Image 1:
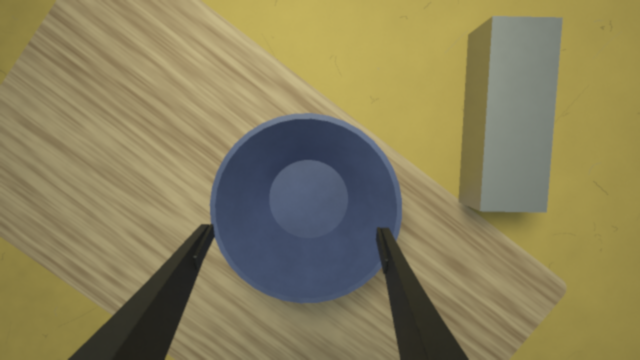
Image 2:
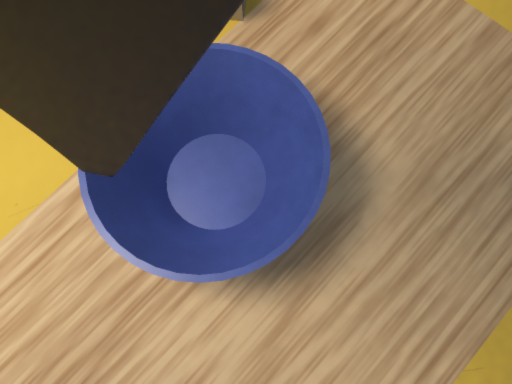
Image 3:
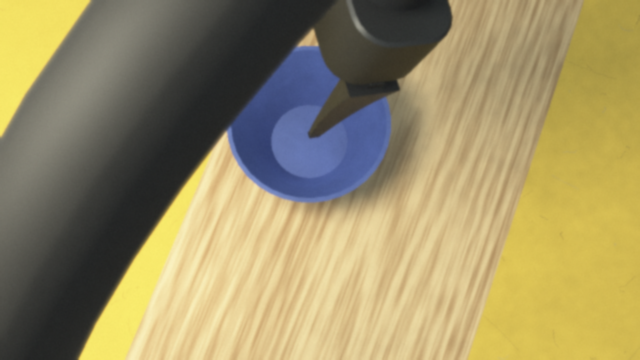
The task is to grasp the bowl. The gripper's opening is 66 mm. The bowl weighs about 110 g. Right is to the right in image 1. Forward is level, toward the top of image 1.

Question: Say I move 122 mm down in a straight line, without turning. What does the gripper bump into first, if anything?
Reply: The bowl
